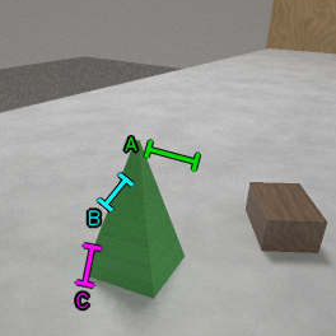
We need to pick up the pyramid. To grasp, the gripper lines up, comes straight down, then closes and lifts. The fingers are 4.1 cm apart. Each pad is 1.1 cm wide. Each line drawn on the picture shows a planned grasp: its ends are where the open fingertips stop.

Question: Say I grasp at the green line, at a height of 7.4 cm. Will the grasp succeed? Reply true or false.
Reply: false
